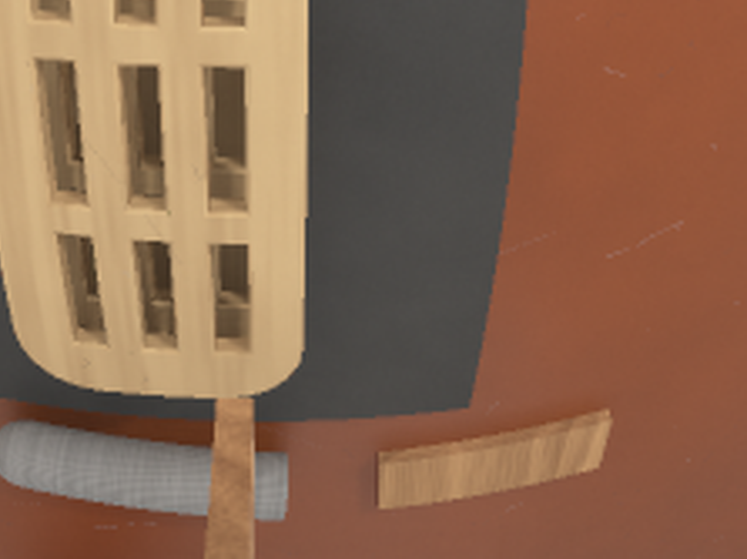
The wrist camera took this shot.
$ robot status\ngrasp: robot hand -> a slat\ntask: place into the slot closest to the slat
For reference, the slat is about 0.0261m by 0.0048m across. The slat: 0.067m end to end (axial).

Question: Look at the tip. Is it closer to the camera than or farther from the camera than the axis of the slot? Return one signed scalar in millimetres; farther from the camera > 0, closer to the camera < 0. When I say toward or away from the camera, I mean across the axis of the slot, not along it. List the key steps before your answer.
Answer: Tip at (237, 449), slot at (230, 303)
Gap along the axis ≈ 33.8 mm
Pushed straight in, it lands at (243, 310)
Its miss has a component of 5.9 px farther from the camera
Scale that way ≈ 3.84 px/mm
Offset = 5.9 / 3.84 = 1.5 mm
=> +1.5

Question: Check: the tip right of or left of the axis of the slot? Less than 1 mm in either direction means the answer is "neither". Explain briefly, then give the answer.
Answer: Tip at (237, 449), slot at (230, 303)
Gap along the axis ≈ 33.8 mm
Pushed straight in, it lands at (243, 310)
Its miss has a component of 13.6 px right
Scale that way ≈ 5.66 px/mm
Offset = 13.6 / 5.66 = 2.4 mm
=> right
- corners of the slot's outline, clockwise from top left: (209, 245), (247, 246), (250, 354), (215, 354)
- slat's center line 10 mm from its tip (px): (235, 500)
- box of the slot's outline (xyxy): [209, 245, 250, 354]
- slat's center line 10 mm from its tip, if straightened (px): (234, 500)
